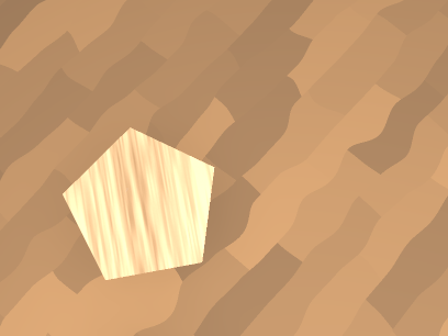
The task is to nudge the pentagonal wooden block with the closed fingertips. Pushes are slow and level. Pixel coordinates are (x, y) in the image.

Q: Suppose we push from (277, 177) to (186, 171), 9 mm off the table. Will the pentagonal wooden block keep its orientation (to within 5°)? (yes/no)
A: no
